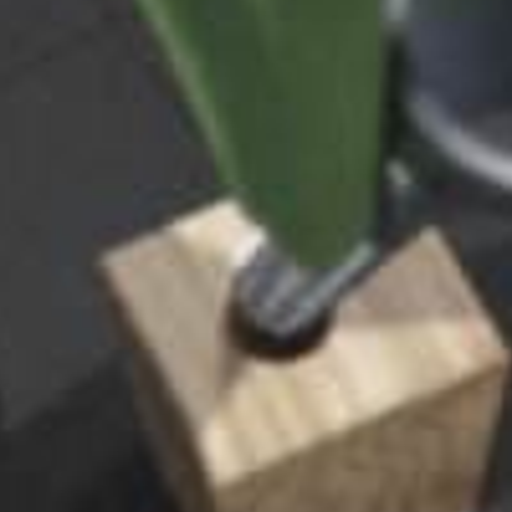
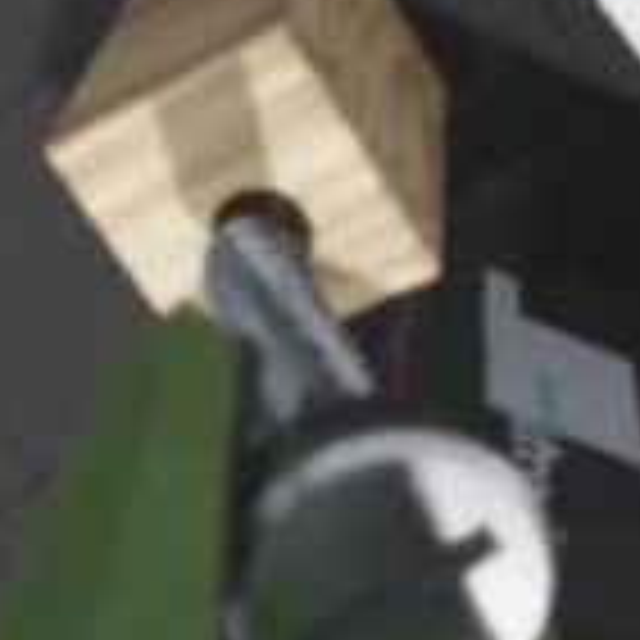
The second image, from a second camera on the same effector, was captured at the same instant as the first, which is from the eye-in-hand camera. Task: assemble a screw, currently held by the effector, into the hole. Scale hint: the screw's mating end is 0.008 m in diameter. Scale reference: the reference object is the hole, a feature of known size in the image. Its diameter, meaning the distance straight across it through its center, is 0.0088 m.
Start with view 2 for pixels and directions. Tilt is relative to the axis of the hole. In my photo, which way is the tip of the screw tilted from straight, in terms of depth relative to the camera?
Away from the camera
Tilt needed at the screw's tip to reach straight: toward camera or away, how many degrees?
Toward, 18°
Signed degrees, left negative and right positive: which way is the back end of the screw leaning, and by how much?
+10°
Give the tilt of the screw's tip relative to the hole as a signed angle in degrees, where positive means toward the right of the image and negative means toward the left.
-10°
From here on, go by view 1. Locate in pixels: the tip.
(281, 282)
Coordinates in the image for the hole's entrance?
(279, 315)
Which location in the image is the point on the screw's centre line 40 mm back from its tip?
(440, 130)
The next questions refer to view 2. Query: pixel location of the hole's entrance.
(261, 235)
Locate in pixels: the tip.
(250, 265)
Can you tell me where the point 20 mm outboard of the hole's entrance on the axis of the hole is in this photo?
(228, 373)
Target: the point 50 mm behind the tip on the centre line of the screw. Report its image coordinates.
(370, 539)
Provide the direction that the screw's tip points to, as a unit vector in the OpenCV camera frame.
[-0.20, -0.12, 0.97]
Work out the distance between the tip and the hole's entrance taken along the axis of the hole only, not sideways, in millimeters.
5 mm
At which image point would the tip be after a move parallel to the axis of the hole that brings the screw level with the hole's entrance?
(258, 232)
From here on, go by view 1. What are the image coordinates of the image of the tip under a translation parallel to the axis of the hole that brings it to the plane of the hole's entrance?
(282, 313)
